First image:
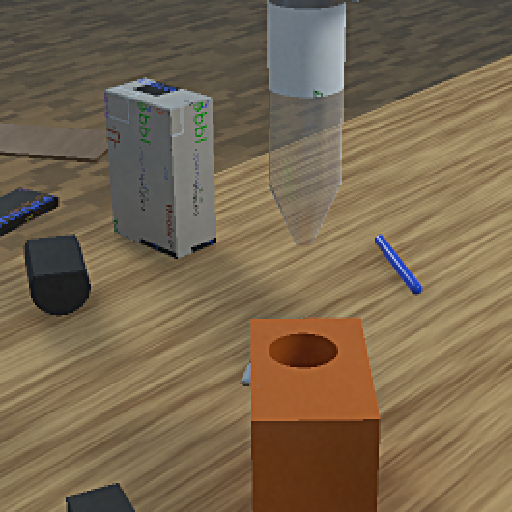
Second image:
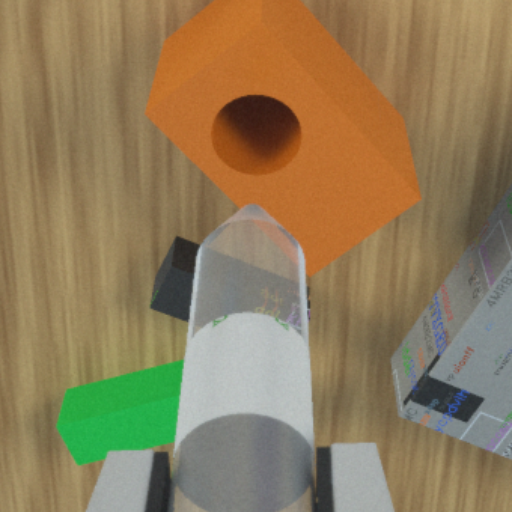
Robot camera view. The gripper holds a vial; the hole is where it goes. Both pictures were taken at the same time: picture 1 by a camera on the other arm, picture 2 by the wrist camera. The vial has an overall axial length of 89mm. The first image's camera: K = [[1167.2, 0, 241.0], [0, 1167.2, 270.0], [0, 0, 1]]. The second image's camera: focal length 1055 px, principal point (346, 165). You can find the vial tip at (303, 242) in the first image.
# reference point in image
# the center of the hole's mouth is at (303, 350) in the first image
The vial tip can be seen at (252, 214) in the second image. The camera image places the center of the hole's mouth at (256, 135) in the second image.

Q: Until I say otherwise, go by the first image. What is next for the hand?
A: It's lined up and straight, so guide it straight in.
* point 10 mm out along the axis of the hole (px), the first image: (303, 319)
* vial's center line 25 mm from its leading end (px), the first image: (304, 156)
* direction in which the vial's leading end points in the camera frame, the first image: [0.01, 0.90, 0.44]
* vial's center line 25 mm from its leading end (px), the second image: (249, 290)
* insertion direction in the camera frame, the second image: [-0.05, -0.48, 0.88]
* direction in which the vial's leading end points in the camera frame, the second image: [-0.06, -0.48, 0.88]
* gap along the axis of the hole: 34 mm
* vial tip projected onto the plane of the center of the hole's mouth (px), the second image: (256, 135)
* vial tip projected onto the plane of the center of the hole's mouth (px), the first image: (303, 350)
